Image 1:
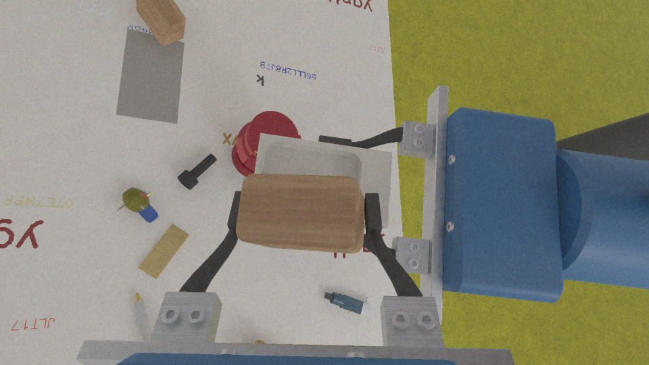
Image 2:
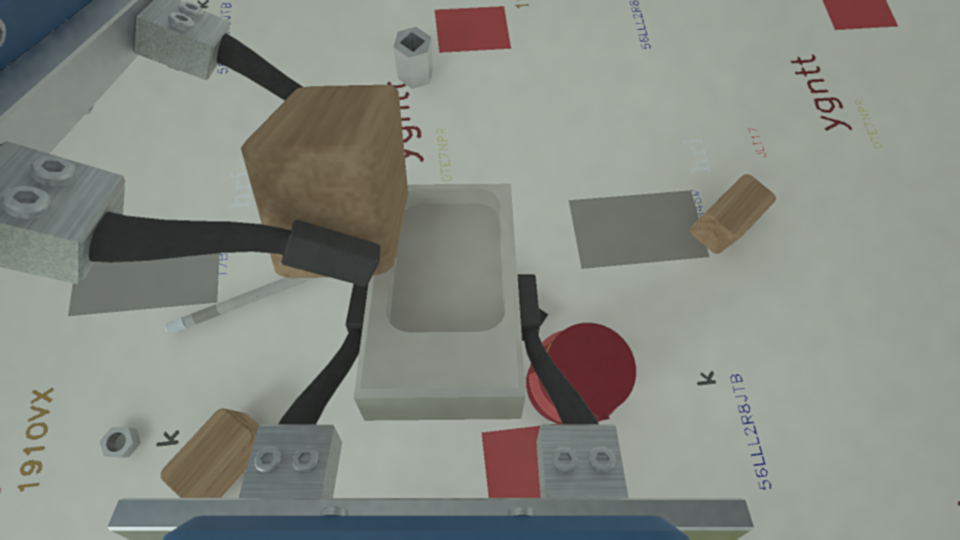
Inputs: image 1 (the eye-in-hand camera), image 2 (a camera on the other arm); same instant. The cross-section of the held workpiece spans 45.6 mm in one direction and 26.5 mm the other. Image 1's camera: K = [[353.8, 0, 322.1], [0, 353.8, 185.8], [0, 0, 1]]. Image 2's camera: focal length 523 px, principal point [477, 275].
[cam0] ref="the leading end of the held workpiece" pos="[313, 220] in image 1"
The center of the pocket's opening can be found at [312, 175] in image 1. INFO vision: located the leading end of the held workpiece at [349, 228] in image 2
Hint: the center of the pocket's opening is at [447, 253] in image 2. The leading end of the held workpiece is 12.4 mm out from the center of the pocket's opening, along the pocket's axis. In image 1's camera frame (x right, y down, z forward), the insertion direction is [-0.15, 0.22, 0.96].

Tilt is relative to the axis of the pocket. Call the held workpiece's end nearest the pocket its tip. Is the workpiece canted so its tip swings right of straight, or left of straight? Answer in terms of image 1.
Right

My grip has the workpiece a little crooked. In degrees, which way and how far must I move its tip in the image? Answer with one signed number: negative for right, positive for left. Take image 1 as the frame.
20.1°

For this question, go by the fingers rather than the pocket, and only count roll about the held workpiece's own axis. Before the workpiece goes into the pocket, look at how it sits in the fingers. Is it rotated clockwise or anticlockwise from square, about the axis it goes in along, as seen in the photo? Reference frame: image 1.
It's rotated clockwise from square.

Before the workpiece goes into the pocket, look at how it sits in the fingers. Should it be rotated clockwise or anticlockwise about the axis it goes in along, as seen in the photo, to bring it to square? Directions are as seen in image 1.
It should be rotated anticlockwise.

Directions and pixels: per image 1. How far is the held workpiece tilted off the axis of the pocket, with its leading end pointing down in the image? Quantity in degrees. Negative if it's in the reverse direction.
1.4

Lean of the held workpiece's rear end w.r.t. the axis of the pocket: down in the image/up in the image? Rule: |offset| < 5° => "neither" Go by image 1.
neither

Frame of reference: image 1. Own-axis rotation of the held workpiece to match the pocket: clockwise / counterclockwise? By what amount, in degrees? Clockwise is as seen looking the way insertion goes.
Clockwise, 0.9°

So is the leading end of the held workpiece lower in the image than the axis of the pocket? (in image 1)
Yes

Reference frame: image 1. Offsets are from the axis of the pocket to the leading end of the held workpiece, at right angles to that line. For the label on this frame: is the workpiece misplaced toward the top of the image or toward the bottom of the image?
Bottom
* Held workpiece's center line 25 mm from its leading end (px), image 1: [298, 210]
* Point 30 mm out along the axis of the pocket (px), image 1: [321, 157]
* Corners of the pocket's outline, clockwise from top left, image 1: [266, 139], [362, 153], [358, 211], [257, 199]
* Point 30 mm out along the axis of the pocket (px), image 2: [441, 171]
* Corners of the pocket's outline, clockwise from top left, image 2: [398, 189], [499, 188], [506, 331], [383, 332]
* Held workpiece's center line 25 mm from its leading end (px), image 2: [333, 130]
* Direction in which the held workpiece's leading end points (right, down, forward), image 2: [0.01, 0.83, 0.56]
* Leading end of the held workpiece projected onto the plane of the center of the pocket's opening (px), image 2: [358, 258]
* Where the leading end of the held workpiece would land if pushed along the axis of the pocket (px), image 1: [310, 224]
